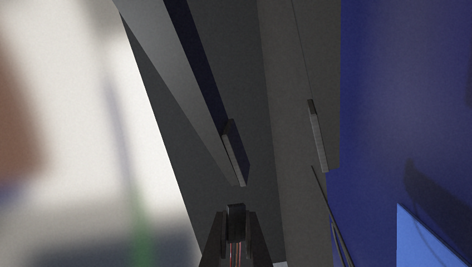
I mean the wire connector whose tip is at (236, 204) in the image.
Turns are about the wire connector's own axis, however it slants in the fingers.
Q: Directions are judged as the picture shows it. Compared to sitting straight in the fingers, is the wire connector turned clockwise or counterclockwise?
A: Counterclockwise
